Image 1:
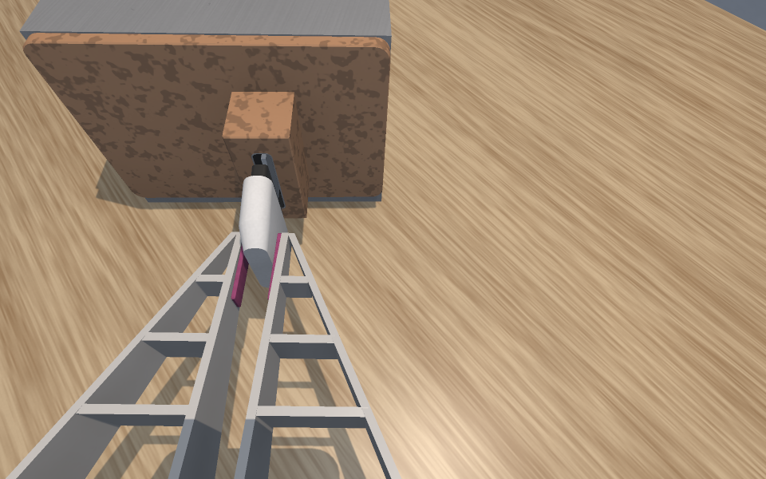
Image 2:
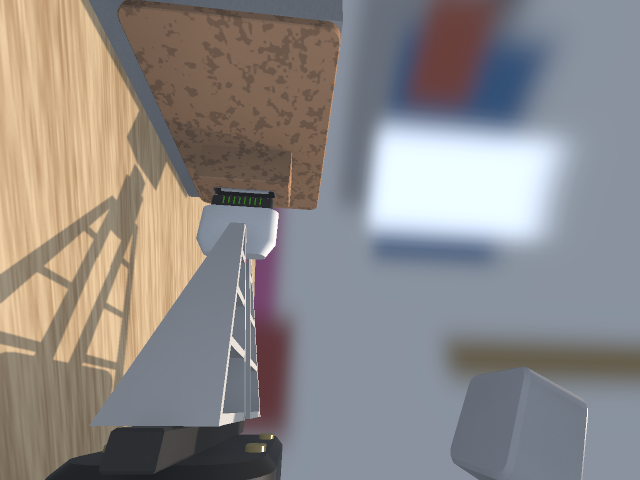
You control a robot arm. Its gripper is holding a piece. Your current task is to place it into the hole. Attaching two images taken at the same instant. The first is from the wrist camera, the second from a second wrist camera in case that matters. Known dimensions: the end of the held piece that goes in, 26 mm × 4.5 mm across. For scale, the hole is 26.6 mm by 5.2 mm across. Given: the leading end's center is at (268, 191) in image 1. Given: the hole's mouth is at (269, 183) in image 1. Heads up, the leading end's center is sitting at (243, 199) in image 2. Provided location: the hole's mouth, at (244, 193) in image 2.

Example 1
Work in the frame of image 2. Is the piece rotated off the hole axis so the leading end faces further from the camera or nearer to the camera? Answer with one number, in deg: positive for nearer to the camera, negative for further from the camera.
2.8
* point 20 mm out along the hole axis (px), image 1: (262, 238)
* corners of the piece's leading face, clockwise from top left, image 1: (251, 164), (267, 163), (283, 215), (269, 215)
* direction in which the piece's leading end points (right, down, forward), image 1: [-0.08, -0.87, 0.49]
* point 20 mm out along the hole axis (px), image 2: (237, 231)
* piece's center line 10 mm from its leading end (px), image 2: (240, 218)
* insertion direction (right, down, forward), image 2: [0.02, -0.88, 0.48]
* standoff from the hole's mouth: 0.33 cm
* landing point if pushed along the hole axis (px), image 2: (244, 193)
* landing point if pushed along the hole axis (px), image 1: (269, 183)
